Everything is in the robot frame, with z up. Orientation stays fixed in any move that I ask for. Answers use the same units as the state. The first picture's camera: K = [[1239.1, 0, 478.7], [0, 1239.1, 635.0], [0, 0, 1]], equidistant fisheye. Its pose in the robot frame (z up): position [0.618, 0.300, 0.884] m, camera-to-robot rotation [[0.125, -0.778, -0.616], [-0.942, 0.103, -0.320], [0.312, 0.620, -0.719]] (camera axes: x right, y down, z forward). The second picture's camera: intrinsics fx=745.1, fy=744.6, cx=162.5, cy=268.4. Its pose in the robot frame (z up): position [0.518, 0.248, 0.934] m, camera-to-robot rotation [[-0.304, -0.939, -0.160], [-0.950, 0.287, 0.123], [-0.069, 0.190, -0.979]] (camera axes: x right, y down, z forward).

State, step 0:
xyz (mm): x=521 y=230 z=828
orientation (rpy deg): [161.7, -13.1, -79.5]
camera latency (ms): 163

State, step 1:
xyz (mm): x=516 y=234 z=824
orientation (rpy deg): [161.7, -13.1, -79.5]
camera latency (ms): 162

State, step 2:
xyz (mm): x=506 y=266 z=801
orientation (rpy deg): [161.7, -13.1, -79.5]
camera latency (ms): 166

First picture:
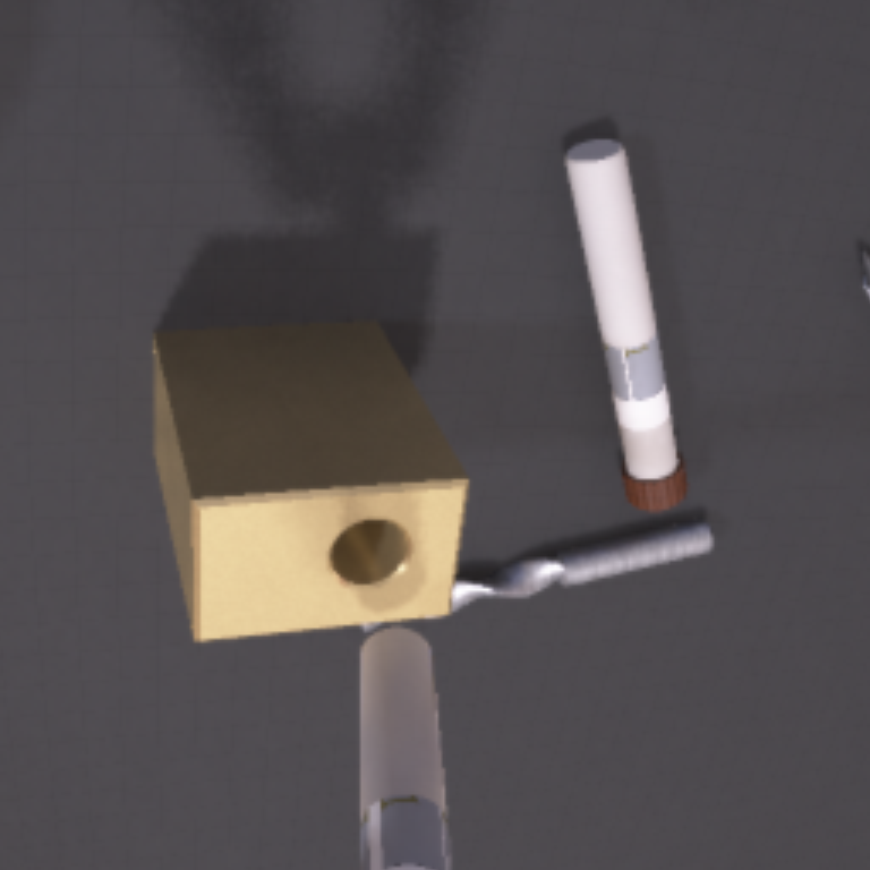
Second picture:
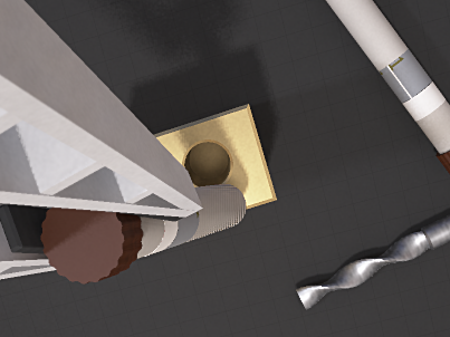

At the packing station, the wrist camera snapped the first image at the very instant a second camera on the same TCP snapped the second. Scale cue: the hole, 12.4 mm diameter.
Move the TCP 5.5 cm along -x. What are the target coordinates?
x=451 y=266 z=801

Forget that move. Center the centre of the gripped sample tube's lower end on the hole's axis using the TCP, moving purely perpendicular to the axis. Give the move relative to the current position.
x=10 y=2 z=0
